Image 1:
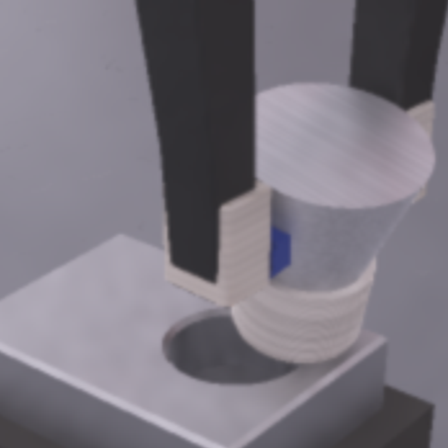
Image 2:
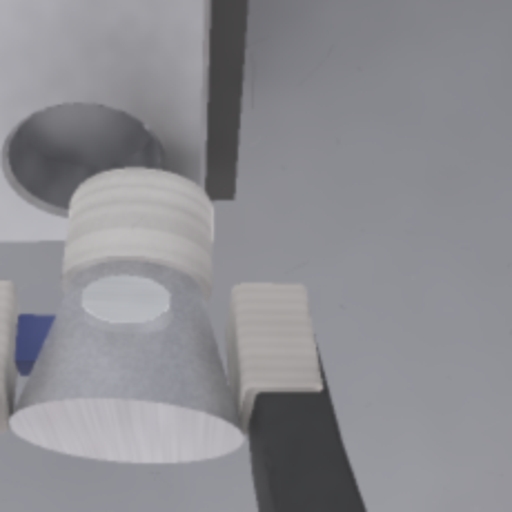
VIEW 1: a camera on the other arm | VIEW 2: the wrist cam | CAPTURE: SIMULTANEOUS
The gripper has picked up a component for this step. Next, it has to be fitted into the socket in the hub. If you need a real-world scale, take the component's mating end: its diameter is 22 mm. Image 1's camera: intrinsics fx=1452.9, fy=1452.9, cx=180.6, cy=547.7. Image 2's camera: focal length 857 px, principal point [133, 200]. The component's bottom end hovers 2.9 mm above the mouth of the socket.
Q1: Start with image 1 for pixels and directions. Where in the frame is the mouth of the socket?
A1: [235, 344]

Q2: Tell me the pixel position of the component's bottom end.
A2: [295, 320]

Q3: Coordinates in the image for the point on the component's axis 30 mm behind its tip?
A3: [326, 173]

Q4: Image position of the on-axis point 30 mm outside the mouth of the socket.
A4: [237, 179]

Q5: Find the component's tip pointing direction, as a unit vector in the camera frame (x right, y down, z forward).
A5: [-0.10, 0.63, 0.77]

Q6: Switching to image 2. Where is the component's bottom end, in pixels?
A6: [142, 204]

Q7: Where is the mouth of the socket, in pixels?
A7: [83, 165]

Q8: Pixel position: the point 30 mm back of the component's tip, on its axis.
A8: [128, 394]

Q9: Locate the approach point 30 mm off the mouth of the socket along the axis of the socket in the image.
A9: [74, 331]

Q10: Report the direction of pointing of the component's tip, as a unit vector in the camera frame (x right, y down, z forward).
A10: [0.07, -0.86, 0.50]

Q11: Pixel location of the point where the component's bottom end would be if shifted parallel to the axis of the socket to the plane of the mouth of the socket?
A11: [142, 190]

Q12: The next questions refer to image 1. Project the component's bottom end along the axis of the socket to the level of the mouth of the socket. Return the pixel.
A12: [294, 334]

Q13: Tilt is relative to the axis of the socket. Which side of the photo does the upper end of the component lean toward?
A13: The right.

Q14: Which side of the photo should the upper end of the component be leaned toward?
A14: The left.

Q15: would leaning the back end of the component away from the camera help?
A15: yes

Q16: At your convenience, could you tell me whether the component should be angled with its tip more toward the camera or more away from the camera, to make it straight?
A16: Toward

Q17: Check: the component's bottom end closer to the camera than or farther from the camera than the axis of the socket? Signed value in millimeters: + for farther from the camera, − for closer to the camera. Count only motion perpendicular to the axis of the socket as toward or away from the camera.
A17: 3.4

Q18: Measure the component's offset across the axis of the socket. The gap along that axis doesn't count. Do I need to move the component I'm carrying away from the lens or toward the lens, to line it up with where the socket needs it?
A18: I need to move it toward the lens.

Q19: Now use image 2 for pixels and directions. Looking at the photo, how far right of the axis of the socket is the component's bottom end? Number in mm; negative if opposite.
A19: 9.1

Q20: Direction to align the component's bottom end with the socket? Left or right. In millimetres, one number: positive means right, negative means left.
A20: -9.1
